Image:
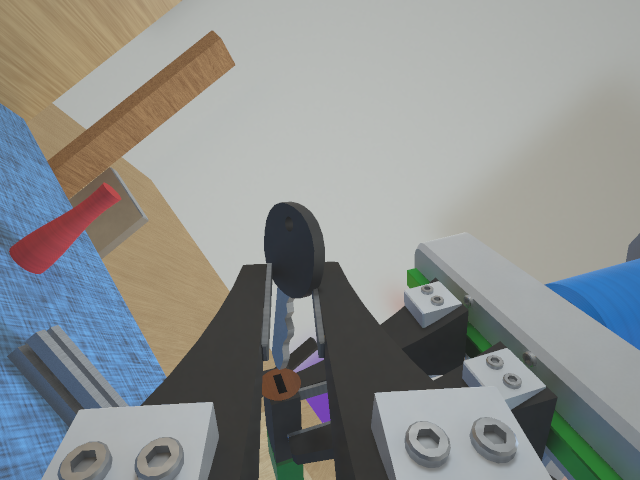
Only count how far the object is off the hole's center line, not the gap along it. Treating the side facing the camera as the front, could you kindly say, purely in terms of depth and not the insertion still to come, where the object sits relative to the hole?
In front of it
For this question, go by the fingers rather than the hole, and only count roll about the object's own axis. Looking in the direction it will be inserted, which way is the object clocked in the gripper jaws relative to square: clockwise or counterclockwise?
Counterclockwise
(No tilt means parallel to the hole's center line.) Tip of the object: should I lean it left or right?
Right.
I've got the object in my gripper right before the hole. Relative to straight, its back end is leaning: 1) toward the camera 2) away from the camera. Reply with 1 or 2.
2
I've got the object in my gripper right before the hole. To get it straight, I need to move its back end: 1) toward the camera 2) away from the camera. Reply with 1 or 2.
1
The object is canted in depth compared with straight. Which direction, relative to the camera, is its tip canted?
Toward the camera
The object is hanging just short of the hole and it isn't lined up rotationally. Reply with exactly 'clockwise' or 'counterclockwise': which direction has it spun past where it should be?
counterclockwise
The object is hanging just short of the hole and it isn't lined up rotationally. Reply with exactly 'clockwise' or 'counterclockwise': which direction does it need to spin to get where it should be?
clockwise
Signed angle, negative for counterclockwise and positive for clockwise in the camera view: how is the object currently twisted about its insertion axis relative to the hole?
-15°
